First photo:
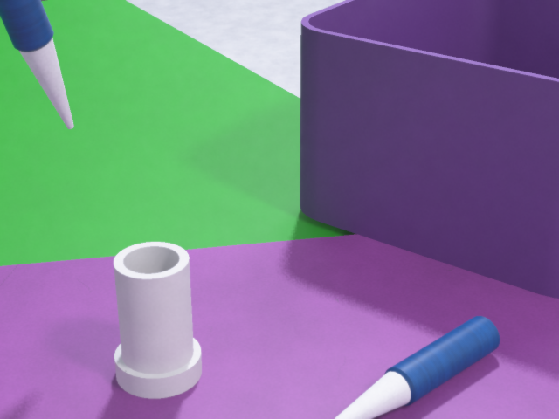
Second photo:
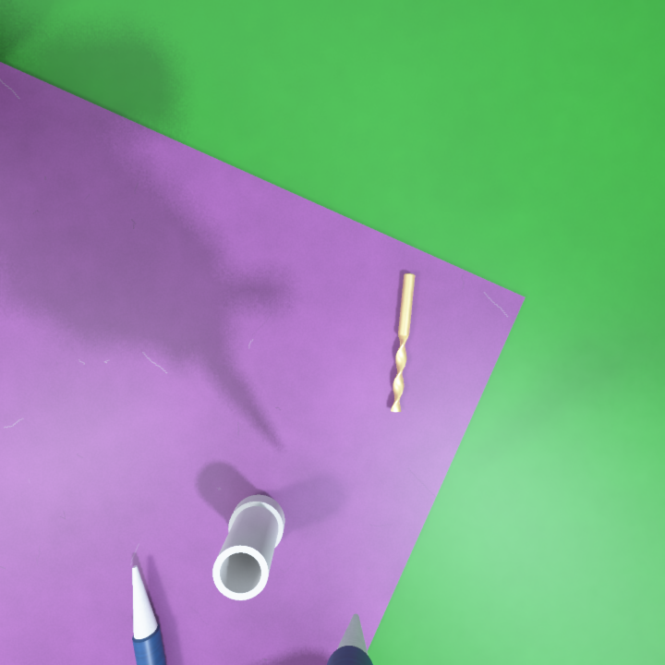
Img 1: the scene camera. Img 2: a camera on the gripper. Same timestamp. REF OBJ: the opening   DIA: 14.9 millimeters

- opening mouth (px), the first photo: (151, 259)
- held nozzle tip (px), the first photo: (70, 127)
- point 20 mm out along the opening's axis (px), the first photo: (146, 191)
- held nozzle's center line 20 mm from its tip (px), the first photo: (46, 68)
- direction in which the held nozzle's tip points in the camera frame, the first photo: [0.19, 0.72, 0.66]
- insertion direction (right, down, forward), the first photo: [0.01, 0.89, 0.45]
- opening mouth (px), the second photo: (240, 572)
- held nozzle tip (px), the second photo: (355, 617)
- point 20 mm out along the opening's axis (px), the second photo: (225, 615)
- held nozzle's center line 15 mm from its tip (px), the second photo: (353, 642)
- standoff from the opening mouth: 25 mm
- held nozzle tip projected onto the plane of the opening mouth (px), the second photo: (350, 563)
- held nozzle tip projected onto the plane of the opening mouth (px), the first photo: (79, 207)
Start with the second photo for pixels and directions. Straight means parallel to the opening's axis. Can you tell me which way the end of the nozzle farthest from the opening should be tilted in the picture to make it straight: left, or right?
Right
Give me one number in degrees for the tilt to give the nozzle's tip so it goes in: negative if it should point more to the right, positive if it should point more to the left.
+9°
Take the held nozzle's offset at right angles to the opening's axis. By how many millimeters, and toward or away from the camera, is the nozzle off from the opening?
8 mm toward the camera.
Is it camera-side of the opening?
Yes.
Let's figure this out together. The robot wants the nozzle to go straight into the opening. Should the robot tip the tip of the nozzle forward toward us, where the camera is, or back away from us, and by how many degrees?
Forward toward us, 17 degrees.
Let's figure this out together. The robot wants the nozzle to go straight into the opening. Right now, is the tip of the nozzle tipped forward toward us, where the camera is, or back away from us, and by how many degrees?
Back away from us, 17 degrees.
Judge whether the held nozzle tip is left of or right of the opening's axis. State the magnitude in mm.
39 mm right
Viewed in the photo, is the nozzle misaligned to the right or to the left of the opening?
Right
